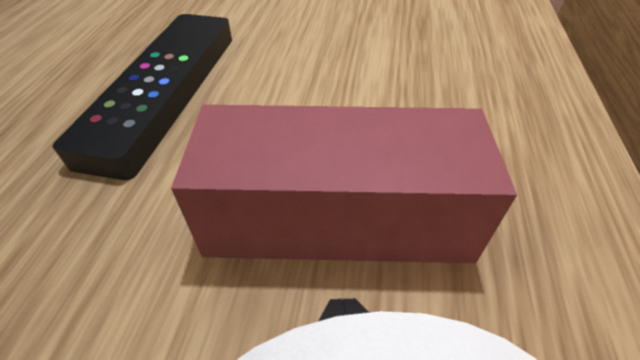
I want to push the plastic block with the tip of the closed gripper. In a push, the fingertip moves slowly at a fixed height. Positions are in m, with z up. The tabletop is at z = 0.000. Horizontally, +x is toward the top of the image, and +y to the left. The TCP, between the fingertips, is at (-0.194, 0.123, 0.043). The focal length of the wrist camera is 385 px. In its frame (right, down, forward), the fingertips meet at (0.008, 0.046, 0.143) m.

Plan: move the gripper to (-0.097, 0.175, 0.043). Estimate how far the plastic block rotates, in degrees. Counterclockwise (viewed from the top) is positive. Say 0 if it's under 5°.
-33

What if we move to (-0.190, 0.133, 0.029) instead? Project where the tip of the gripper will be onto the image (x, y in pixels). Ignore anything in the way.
(315, 309)

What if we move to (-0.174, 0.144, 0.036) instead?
(289, 264)
